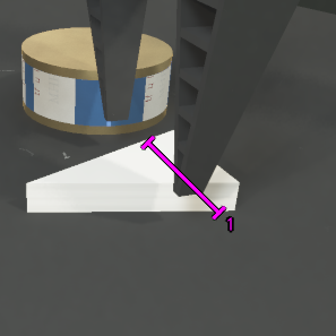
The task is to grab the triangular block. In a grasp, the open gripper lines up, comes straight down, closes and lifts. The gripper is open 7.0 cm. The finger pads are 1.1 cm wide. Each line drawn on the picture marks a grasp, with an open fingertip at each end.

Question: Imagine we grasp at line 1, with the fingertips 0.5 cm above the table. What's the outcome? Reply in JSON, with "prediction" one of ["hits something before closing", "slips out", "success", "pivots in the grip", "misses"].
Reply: {"prediction": "success"}
